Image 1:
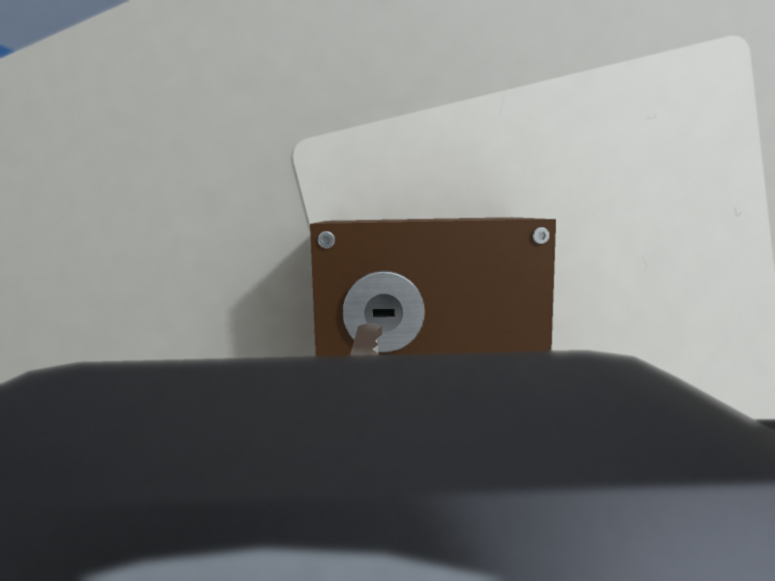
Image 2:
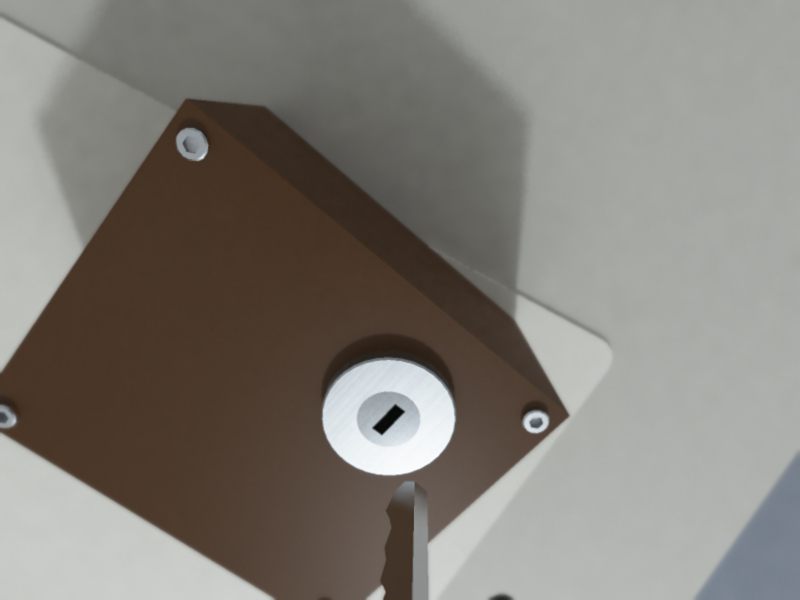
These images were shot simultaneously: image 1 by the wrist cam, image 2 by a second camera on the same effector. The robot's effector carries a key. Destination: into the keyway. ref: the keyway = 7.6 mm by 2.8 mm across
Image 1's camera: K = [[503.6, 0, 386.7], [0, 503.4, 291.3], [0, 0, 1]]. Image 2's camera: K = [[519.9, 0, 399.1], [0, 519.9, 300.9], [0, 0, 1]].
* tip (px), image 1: [371, 327]
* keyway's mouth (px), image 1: [383, 312]
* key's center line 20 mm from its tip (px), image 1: [366, 352]
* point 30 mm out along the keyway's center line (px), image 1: [385, 334]
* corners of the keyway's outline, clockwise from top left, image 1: [372, 309], [394, 308], [395, 316], [372, 317]
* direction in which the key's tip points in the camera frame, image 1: [0.03, -0.26, 0.97]
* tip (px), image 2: [405, 490]
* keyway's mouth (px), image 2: [388, 419]
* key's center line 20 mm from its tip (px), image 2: [401, 584]
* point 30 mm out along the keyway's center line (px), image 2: [384, 526]
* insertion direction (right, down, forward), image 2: [0.00, -0.33, 0.94]
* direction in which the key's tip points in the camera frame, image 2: [0.04, -0.23, 0.97]
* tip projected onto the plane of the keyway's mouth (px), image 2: [404, 409]
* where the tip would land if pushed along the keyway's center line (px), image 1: [372, 310]
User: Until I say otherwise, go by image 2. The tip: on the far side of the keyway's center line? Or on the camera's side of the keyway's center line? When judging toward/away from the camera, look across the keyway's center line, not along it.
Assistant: camera's side
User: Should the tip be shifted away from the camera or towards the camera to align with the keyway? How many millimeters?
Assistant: away, 2 mm
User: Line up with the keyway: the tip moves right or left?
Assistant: left
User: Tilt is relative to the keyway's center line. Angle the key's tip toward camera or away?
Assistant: toward
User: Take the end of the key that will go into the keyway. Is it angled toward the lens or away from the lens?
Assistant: Away from the lens
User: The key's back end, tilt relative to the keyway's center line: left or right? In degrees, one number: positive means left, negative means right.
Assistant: 2
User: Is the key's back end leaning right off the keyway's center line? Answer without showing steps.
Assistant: no
